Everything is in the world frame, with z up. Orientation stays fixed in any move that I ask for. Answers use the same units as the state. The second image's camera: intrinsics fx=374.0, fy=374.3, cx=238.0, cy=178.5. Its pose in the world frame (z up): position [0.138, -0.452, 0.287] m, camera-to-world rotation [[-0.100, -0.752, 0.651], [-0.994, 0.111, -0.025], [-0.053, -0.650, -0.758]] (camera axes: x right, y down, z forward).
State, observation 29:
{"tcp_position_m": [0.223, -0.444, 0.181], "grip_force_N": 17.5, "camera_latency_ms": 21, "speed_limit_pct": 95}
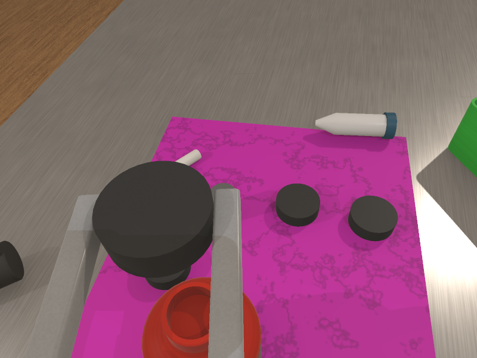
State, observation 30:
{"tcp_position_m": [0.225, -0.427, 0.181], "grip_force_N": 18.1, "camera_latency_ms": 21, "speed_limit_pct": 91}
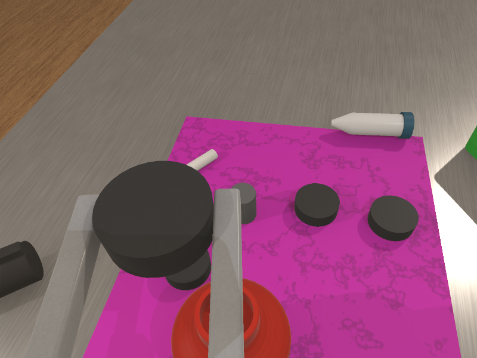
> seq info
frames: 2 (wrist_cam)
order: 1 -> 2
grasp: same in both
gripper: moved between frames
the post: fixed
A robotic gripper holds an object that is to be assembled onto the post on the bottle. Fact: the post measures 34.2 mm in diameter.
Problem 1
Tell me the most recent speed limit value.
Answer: 91%
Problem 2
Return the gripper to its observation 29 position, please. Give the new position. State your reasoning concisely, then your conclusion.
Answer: Now at [0.225, -0.427, 0.181]
Move by [-0.002, -0.017, 0.000]
x: 0.225 - 0.002 = 0.223
y: -0.427 - 0.017 = -0.444
z: 0.181 + 0.000 = 0.181
=> [0.223, -0.444, 0.181]
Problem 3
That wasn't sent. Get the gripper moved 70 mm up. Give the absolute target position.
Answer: [0.225, -0.427, 0.251]
